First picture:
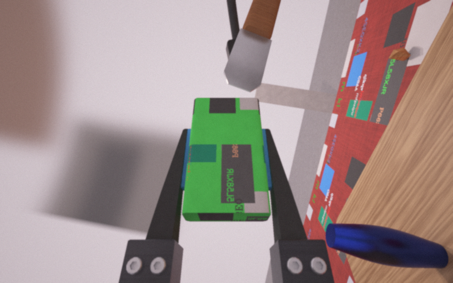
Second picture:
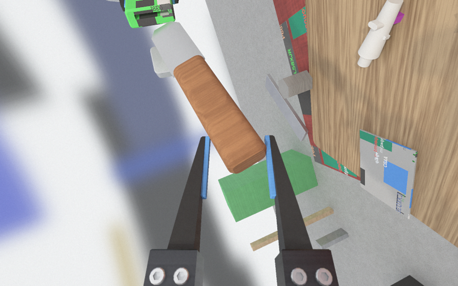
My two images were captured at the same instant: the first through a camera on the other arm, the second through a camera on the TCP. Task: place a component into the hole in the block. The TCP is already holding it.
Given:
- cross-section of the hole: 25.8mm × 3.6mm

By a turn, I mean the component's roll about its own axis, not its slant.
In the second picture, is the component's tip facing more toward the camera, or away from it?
away

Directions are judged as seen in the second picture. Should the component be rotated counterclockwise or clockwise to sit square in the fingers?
clockwise

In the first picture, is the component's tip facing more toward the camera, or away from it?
toward
